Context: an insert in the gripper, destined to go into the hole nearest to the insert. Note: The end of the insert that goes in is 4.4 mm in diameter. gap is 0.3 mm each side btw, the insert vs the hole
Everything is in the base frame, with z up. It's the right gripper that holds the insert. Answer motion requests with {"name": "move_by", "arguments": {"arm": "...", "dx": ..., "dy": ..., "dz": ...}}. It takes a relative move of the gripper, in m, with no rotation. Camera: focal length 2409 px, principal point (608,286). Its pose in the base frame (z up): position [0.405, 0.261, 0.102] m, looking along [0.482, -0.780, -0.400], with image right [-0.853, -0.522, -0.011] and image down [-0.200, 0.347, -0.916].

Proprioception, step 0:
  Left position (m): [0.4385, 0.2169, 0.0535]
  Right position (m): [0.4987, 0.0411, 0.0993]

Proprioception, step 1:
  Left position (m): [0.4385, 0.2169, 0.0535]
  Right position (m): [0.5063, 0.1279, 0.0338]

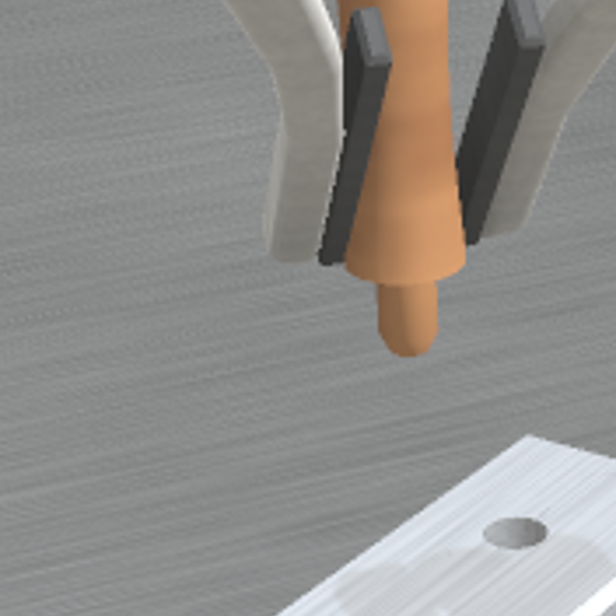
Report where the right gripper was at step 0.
[0.4987, 0.0411, 0.0993]
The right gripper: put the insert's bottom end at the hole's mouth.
{"name": "move_by", "arguments": {"arm": "right", "dx": -0.0055, "dy": -0.0052, "dz": -0.0167}}
